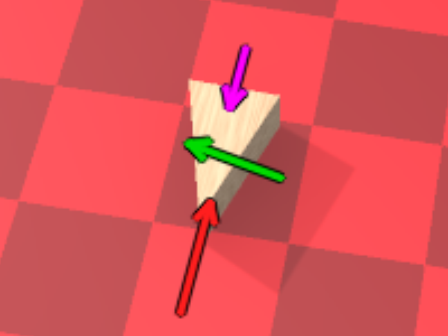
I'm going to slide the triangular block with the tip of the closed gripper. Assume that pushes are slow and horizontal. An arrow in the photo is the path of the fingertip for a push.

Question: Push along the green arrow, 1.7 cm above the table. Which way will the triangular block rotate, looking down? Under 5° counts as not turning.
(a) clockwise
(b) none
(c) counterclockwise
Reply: a
